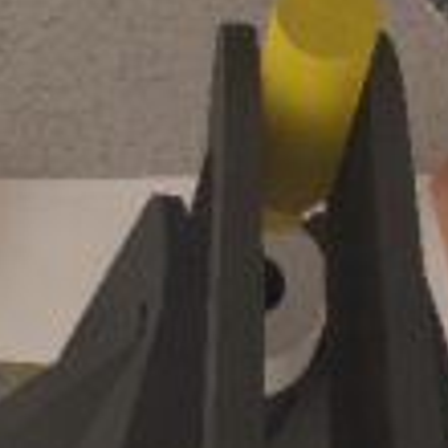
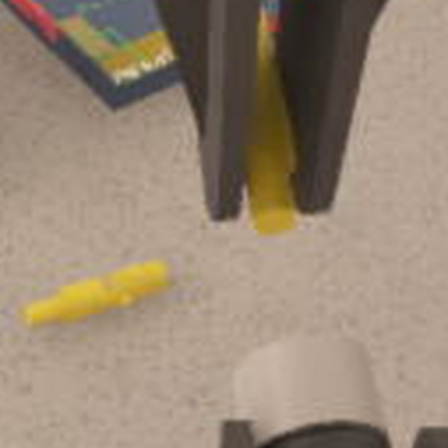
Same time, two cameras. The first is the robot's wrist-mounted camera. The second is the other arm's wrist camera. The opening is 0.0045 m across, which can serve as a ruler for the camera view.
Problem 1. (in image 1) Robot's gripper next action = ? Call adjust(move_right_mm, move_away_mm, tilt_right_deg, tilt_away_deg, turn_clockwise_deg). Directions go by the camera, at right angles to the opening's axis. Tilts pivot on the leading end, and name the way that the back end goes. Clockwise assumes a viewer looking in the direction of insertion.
adjust(0.0, 0.0, 0, 0, 0)
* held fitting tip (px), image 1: (277, 206)
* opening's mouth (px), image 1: (258, 284)
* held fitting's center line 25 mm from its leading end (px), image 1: (319, 41)
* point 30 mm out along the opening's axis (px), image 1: (299, 120)
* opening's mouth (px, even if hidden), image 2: (301, 368)
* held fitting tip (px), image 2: (274, 222)
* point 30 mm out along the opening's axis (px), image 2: (254, 113)
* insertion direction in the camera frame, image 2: [0.17, 0.70, -0.69]
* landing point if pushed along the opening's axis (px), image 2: (301, 368)
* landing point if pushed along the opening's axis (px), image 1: (258, 283)
